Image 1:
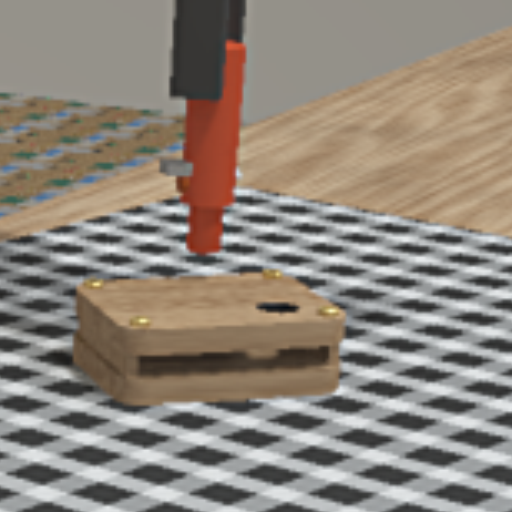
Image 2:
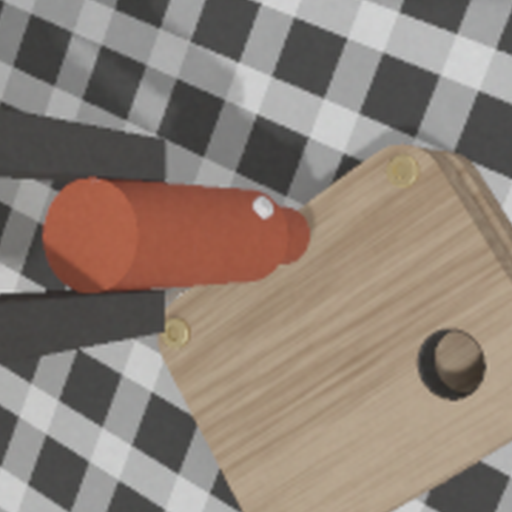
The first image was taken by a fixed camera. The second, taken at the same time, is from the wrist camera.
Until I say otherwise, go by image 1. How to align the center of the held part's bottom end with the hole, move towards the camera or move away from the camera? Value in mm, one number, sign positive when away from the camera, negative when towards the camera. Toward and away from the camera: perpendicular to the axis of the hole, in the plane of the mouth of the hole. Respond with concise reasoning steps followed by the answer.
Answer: Image 1: leading end at (203, 250), hole at (277, 307)
Image 2: leading end at (285, 235), hole at (451, 364)
Let g be the gap along the axis, d the offset away from image 1's camera, and s the offset to the right in image 1
s ≈ -21.5 mm
In image 1 it looks 14.9 mm out along the axis: 0.97 g + 0.26 d = 14.9
In image 2 it looks -27.5 mm across the axis (down is positive): -1.0 d + 0.08 s = -27.5
Solving: g = 8.5 mm, d = 25.8 mm
Final answer: -25.8
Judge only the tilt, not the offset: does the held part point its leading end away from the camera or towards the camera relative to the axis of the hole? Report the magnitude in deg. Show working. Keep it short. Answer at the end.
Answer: If it were straight, the held part would be seen about 76° from end-on
It's seen about 76° from end-on
Its rear end leans 76 - 76 = 0°
Final answer: 0 deg
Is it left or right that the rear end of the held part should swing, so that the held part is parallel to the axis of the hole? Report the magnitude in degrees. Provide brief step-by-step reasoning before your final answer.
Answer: Leading end at (203, 250)
30 mm back along its center line: (211, 143)
If it were straight, that would be at (211, 143)
The difference has a component of 0.0 px left
At about 3.66 px/mm, that's 0.0 / 3.66 = 0.0 mm
Its rear end leans asin(0.0 / 30) = 0° that way
Final answer: 0 deg
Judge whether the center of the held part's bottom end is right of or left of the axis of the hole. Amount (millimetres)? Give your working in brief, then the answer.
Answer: Leading end at (203, 250), hole at (277, 307)
Gap along the axis ≈ 8.7 mm
Pushed straight in, it lands at (201, 280)
Its miss has a component of 78.7 px left
Scale that way ≈ 3.66 px/mm
Offset = 78.7 / 3.66 = 21.5 mm
Final answer: 21.5 mm left
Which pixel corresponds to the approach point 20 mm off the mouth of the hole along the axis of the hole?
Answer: (284, 235)
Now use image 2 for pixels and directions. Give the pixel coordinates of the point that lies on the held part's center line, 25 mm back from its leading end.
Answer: (210, 235)
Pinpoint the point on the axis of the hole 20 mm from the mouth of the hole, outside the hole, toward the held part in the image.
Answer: (405, 375)
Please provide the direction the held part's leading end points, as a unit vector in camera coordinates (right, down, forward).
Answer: [0.47, 0.02, 0.88]
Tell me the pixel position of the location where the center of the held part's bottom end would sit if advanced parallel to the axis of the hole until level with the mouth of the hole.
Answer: (308, 235)
